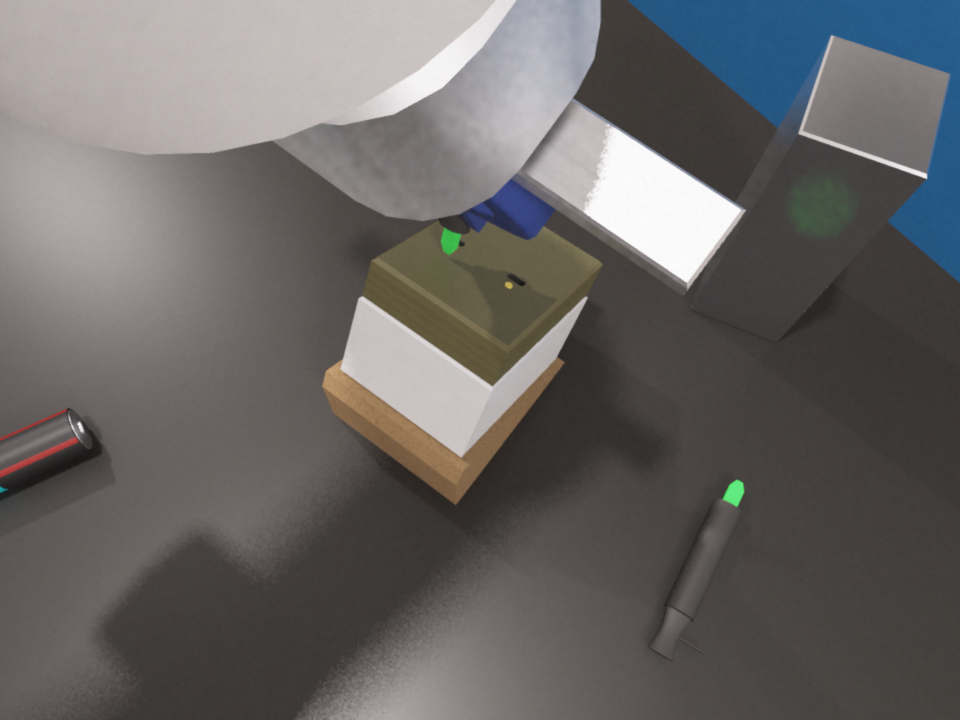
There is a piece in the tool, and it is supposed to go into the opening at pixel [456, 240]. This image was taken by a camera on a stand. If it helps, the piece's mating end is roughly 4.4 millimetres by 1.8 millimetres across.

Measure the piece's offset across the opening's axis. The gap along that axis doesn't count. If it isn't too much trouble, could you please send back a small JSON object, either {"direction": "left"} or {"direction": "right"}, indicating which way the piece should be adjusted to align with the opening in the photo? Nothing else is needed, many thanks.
{"direction": "right"}
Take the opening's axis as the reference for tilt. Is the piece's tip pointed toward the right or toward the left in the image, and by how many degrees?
Toward the right, 4°
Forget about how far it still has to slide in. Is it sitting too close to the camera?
Yes
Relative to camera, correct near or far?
Far
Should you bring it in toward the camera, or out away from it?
Out away from it
